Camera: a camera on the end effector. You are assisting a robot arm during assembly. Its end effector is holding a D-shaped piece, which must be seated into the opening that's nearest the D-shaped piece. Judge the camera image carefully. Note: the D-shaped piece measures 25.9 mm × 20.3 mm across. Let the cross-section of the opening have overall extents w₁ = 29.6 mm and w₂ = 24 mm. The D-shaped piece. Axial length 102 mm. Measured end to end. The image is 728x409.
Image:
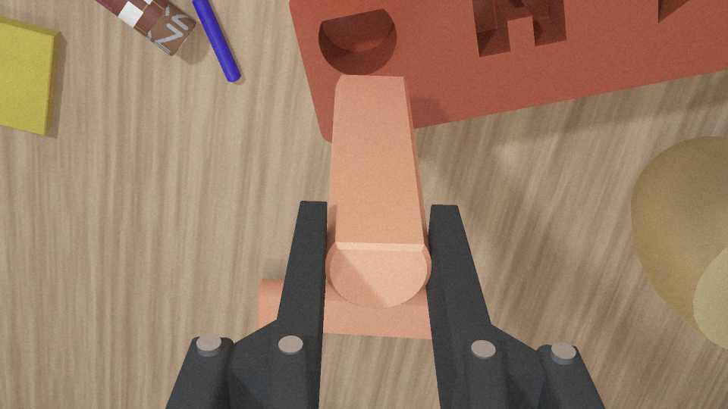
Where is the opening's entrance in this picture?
(357, 38)
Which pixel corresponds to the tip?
(371, 93)
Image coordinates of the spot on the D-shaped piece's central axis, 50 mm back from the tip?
(374, 164)
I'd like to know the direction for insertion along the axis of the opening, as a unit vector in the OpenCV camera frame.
[-0.01, -0.49, 0.87]
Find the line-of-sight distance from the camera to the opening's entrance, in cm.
29.5 cm
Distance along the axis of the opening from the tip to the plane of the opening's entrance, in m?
0.0273 m
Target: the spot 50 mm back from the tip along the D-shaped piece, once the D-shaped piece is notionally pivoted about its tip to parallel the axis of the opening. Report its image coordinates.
(375, 155)
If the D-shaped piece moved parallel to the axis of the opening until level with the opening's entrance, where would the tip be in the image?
(370, 67)
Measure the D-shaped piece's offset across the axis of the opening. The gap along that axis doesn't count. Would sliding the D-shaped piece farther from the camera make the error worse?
Yes
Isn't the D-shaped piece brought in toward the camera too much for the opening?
No
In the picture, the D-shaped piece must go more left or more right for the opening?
More left
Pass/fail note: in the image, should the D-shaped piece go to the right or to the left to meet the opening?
To the left
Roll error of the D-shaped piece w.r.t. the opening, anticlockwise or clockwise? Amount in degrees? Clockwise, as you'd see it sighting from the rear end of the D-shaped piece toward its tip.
Clockwise, 13.5°
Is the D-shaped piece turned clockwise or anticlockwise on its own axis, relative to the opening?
Clockwise
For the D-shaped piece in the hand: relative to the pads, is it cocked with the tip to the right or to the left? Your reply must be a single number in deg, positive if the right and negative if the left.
0.0
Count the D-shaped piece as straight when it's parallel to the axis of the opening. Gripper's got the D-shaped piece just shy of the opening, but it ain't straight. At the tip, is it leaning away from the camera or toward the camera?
Toward
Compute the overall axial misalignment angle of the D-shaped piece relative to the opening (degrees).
3.3°
